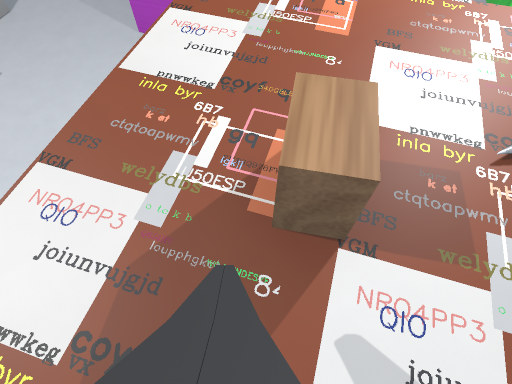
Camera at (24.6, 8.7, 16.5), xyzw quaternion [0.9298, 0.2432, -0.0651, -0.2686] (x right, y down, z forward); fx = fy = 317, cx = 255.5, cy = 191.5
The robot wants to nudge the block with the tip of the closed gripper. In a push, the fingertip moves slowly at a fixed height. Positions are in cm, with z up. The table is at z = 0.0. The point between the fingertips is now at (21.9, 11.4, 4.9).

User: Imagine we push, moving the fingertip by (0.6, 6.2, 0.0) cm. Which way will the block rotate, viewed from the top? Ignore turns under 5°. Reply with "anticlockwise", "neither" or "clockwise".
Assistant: neither
